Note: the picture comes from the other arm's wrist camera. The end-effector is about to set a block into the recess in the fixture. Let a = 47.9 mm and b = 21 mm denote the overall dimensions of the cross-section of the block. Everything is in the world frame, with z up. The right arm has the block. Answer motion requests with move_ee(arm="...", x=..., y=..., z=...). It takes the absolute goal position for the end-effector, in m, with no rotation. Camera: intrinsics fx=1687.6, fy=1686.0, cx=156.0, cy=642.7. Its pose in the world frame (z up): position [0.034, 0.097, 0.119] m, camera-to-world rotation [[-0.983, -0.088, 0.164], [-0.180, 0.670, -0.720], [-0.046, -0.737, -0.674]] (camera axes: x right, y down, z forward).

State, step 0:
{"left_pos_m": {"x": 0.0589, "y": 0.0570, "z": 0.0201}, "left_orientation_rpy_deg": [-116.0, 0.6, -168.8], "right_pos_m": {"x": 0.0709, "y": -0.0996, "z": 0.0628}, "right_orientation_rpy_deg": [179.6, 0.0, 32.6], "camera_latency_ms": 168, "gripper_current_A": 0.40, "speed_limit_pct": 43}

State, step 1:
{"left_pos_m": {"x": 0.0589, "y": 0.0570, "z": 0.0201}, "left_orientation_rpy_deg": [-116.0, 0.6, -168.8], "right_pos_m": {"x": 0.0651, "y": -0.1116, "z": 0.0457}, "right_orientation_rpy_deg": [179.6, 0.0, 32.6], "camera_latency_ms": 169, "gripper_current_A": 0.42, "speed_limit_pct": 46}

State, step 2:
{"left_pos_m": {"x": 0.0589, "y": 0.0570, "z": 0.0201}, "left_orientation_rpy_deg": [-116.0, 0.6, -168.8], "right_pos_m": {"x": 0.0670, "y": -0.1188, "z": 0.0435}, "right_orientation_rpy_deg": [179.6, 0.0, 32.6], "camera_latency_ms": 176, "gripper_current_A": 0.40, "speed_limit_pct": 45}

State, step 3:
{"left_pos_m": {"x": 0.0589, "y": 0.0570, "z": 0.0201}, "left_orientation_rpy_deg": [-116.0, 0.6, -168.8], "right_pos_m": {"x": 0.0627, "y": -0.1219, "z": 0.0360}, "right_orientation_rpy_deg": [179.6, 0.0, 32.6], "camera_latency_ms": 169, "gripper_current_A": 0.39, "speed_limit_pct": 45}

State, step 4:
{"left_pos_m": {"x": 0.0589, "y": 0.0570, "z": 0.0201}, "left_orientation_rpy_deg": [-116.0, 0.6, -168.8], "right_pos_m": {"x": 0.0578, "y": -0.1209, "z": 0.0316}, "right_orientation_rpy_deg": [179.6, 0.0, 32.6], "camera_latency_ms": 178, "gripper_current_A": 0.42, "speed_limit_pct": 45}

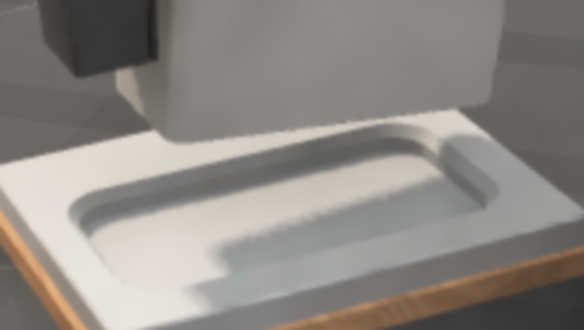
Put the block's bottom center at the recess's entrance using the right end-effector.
move_ee(arm="right", x=0.0595, y=-0.1131, z=0.0199)
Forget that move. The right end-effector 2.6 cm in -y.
move_ee(arm="right", x=0.0578, y=-0.1469, z=0.0316)
